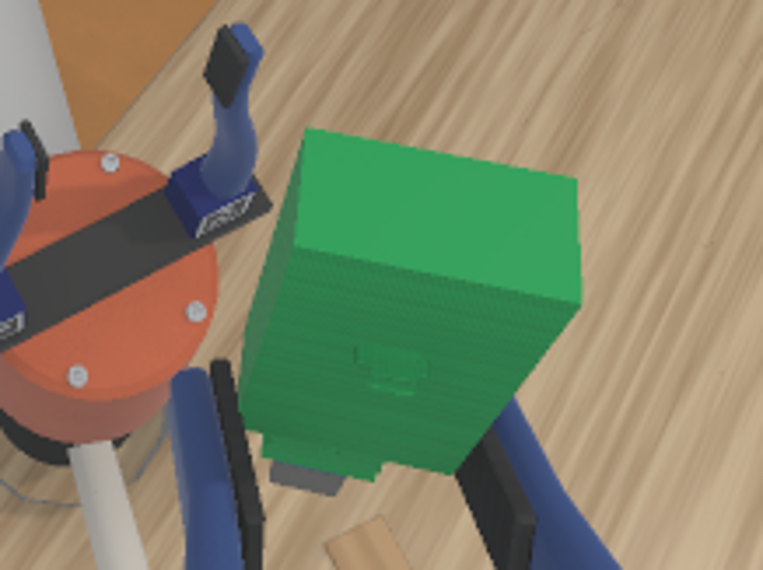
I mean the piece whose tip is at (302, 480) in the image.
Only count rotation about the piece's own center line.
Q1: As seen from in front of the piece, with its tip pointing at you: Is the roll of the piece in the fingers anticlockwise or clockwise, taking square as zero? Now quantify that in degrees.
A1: Anticlockwise, 13 degrees
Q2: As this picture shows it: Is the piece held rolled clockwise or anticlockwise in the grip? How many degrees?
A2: Clockwise, 13 degrees
